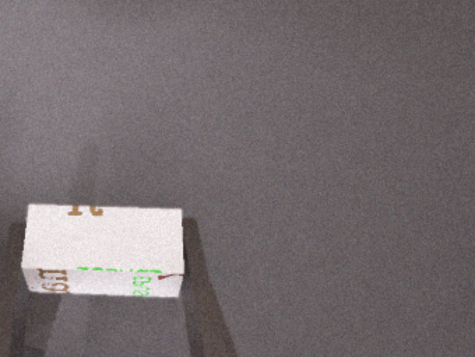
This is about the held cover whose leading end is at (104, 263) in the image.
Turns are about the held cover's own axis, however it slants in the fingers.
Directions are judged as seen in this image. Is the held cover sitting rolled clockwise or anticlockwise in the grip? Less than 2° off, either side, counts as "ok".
clockwise
